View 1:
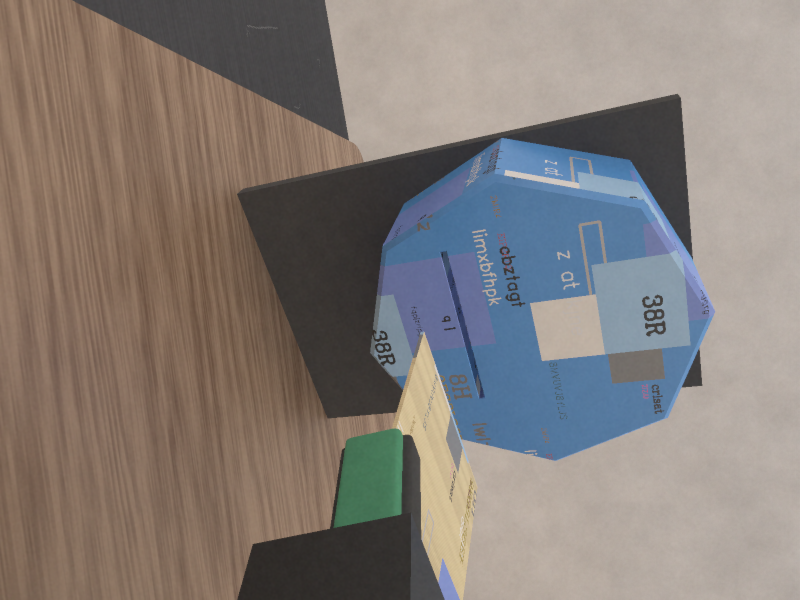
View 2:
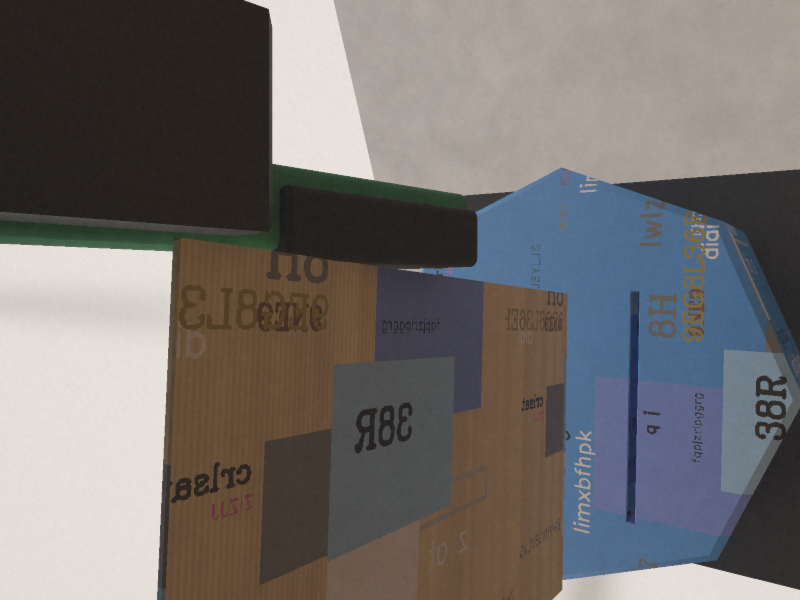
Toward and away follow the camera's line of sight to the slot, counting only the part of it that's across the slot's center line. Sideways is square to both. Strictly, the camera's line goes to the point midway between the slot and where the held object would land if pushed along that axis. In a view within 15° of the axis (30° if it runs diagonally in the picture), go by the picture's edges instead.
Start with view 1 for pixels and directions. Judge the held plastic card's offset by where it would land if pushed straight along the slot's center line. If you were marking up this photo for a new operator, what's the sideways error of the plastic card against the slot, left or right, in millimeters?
Right, 1 mm

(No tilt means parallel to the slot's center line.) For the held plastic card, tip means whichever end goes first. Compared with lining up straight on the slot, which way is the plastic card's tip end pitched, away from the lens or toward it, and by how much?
Toward the lens, 3°

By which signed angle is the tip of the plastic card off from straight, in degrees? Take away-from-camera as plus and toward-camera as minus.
-3°
